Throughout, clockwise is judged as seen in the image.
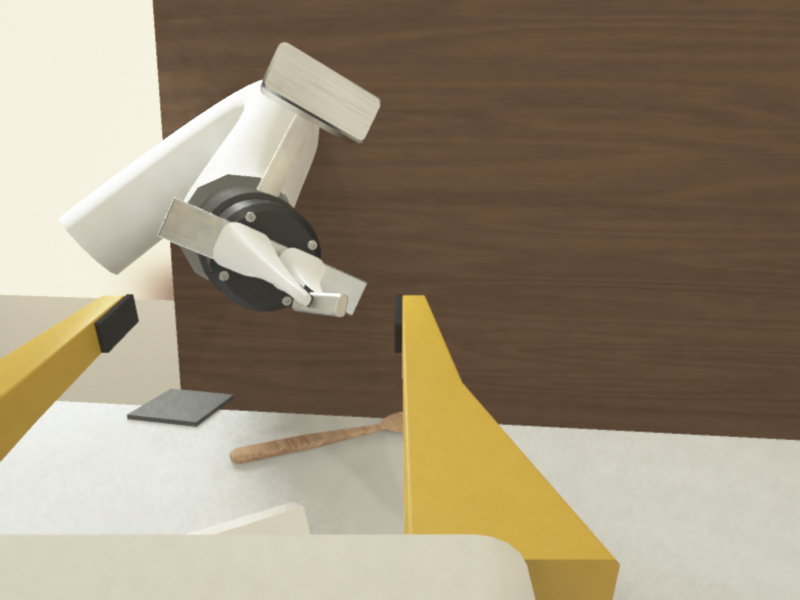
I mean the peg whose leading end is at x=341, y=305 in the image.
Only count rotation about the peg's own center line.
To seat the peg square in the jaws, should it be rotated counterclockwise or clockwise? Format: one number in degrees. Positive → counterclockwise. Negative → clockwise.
-9
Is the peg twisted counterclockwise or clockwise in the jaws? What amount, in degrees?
counterclockwise, 9°
